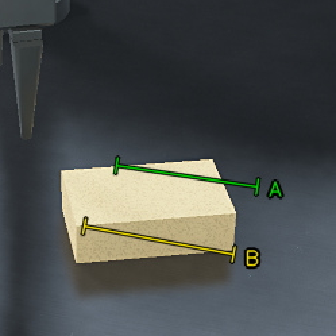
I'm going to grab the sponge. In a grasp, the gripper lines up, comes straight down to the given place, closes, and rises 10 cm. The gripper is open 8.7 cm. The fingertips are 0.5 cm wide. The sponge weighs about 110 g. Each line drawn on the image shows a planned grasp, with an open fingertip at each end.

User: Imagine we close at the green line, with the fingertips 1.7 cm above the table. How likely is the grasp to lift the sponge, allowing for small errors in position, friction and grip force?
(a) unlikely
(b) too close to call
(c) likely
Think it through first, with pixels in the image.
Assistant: Open fingertips: (116, 165) and (257, 186)
Way in: clear.
The fingers overlap it by 0.9 cm from their tips.
They meet a corner or a slope.
That's too steep for friction to hold.
Answer: a
